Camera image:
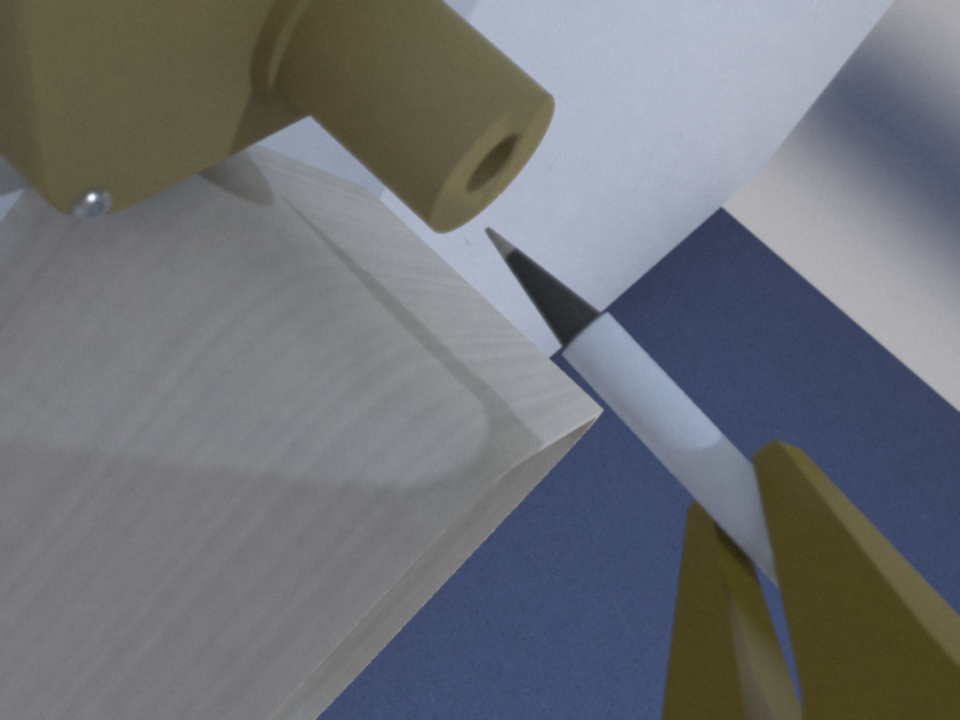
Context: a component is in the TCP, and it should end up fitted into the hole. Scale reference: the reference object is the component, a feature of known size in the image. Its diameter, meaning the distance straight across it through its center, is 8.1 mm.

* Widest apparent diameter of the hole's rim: 74 px
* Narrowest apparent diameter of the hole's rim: 22 px
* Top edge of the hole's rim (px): (518, 137)
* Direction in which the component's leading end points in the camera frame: [-0.66, -0.73, 0.15]
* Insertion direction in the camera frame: [-0.71, -0.68, 0.17]
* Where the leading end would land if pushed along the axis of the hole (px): (475, 218)
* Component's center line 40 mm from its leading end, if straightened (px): (712, 436)
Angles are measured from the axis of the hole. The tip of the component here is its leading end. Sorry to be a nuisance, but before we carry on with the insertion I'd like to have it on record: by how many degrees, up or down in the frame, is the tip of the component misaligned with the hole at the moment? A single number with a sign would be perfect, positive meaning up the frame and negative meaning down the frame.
+4°
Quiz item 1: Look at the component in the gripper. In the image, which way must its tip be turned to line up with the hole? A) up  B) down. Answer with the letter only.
B
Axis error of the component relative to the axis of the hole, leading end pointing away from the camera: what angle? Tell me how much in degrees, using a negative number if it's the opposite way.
0
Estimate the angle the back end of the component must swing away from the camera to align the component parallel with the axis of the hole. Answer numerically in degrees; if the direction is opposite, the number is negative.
0
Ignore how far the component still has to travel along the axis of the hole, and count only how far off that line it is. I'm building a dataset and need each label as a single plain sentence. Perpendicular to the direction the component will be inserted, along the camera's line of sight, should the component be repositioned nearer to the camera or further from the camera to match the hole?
It should be repositioned nearer to the camera.
